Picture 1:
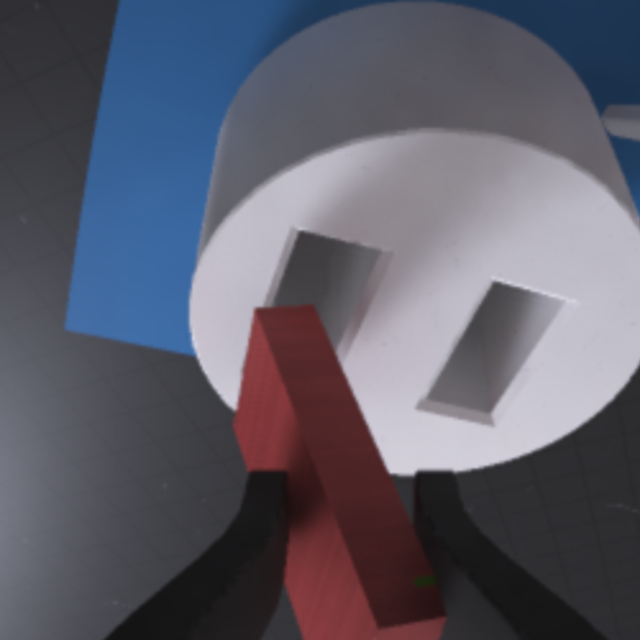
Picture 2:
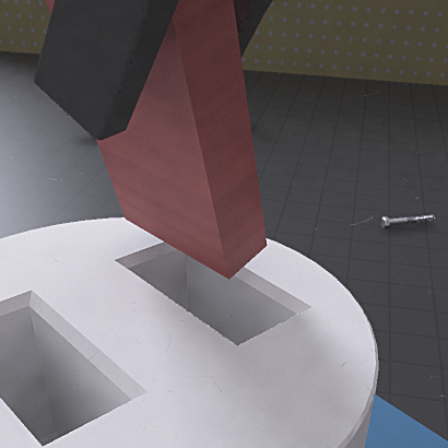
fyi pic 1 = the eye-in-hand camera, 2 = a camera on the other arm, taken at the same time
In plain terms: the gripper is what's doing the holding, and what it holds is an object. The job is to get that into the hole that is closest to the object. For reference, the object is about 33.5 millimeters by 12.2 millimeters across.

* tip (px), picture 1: (271,368)
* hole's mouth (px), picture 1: (312,315)
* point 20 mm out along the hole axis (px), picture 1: (310,387)
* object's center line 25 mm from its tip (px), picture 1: (305,458)
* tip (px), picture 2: (193,231)
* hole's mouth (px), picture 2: (208,282)
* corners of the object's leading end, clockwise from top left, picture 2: (125,219), (162,190), (267,245), (229,279)
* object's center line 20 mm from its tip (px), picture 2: (174,157)
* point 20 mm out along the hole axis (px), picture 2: (207,195)
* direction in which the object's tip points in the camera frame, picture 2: [0.12, 0.61, 0.78]
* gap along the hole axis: 5.7 mm
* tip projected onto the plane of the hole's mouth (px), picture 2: (194,254)
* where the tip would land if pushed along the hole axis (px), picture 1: (272,348)

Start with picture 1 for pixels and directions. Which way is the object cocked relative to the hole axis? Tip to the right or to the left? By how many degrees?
left, 18°

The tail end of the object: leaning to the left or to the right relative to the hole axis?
right

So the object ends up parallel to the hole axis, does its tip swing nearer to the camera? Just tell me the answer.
yes

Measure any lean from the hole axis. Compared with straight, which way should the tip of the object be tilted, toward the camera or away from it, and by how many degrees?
Toward the camera, 2°

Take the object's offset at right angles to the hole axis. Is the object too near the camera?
No

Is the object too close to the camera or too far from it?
Too far

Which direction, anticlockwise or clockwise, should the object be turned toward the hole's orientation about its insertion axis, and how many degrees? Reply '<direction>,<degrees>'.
clockwise,5

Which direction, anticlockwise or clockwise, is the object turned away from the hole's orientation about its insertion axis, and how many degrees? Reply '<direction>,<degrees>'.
anticlockwise,5

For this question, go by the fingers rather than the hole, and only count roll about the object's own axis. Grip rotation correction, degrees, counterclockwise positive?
+12°

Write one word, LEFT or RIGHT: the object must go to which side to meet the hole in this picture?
RIGHT

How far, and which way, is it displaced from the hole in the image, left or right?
7.9 mm left

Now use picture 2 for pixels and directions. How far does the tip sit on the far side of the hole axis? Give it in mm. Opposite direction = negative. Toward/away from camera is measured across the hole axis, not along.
12.5

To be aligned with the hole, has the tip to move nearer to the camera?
yes

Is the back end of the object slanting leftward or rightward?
It slants leftward.

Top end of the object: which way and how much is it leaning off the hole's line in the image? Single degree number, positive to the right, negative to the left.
-10°
